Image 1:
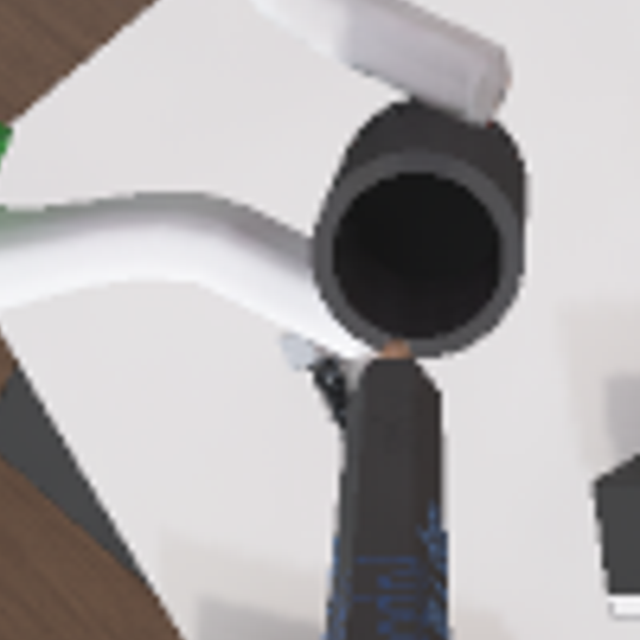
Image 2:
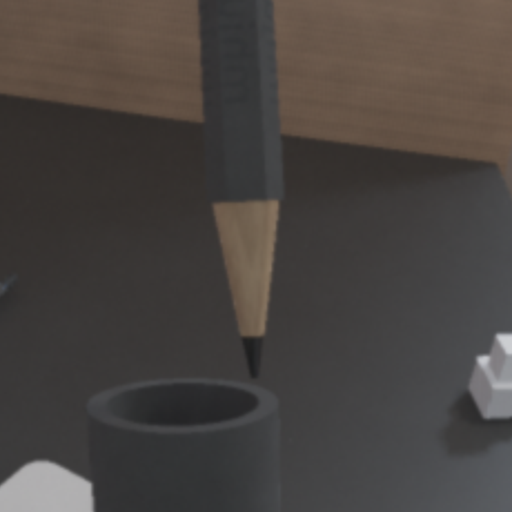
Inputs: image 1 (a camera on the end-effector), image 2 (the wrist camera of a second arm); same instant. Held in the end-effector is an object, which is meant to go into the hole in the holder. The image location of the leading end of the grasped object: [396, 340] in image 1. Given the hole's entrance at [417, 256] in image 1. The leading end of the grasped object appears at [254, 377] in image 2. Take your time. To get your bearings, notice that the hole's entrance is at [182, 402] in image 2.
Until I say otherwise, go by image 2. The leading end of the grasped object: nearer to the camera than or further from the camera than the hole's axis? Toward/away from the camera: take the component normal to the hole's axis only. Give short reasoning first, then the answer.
Image 2: leading end at [254, 377], hole at [182, 402]
Image 1: leading end at [396, 340], hole at [417, 256]
Let g be the gap along the axis, d the offset away from image 2's camera, and s the offset to the right in image 2
s ≈ 6.9 mm
In image 2 it looks 2.2 mm out along the axis: 0.96 g + 0.29 d - 0.01 s = 2.2
In image 1 it looks -0.1 mm across the axis (right is positive): 0.98 d - 0.2 s = -0.1
Solving: g = 2.0 mm, d = 1.3 mm
So: further
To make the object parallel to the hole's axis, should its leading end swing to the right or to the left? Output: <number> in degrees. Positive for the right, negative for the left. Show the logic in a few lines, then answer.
Leading end at [254, 377]
30 mm back along its center line: [239, 67]
If it were straight, that would be at [247, 65]
The difference has a component of 7.5 px to the left
At about 10.45 px/mm, that's 7.5 / 10.45 = 0.7 mm
Its tail end leans asin(0.7 / 30) = 1° that way, so its leading end points to the right
So: -1
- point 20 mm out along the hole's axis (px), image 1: [403, 316]
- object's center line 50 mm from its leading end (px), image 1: [389, 539]
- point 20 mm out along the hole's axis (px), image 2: [175, 194]
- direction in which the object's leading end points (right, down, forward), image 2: [0.05, 0.99, -0.13]
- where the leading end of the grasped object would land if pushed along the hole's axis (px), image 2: [255, 397]
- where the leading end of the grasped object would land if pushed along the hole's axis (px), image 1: [398, 334]
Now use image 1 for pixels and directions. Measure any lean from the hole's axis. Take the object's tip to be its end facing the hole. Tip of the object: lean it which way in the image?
Right
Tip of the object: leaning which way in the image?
Left
